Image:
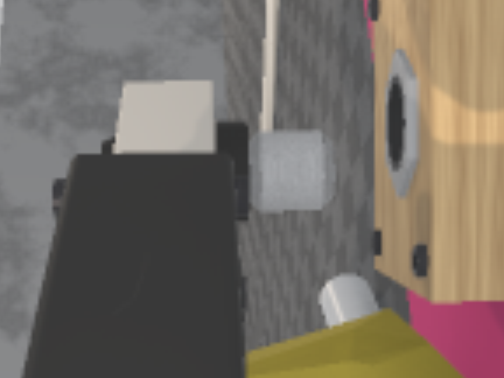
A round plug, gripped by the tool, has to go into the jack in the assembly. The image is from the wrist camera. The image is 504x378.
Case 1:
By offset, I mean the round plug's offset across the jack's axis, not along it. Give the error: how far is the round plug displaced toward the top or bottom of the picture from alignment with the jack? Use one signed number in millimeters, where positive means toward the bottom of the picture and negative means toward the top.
+7.7 mm
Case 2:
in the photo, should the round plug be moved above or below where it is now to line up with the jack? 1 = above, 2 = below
1
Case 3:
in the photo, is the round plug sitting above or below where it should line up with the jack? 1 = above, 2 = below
2
